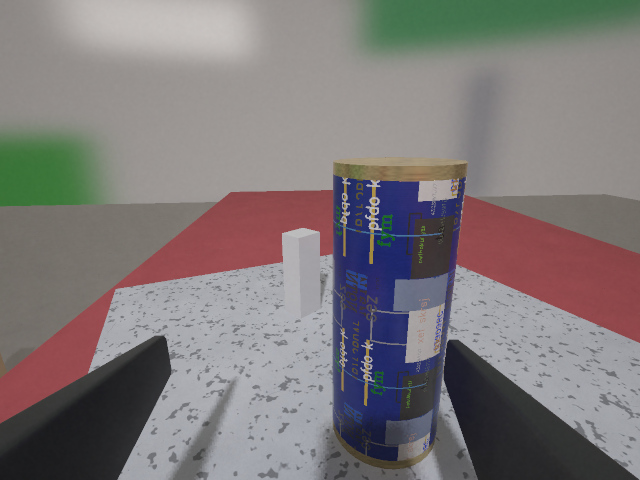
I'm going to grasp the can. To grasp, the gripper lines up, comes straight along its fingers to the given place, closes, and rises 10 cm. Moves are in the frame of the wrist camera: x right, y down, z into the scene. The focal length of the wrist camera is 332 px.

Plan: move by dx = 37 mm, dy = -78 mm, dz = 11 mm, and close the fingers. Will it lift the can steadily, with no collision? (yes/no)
yes

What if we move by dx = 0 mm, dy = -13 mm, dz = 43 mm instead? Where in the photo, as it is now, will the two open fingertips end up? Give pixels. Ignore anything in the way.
(208, 298) and (411, 300)

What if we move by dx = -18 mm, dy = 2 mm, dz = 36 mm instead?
(165, 331) and (376, 334)

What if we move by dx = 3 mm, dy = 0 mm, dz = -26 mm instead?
(138, 384) and (489, 391)

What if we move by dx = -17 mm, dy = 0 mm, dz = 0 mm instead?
(123, 354) and (397, 358)

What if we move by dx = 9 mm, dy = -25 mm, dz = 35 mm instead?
(221, 277) and (436, 278)

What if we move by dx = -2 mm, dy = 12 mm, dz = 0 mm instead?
(164, 385) and (440, 390)

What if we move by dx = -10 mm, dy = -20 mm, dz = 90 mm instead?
(217, 274) and (375, 275)

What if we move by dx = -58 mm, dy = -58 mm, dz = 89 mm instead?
(141, 215) and (299, 215)
